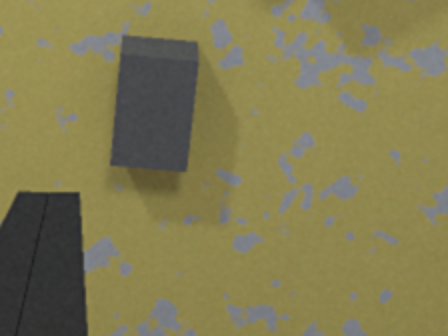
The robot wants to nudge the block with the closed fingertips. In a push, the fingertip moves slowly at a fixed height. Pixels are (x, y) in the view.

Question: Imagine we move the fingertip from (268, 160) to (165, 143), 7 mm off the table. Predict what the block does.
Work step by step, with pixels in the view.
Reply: In the view, it goes mostly left.
The center of mass is at (154, 102).
The push's line passes below the center of mass.
Pushing left, below the center of mass, turns it clockwise.
Answer: It slides, and turns clockwise by about 25° (seen from above).
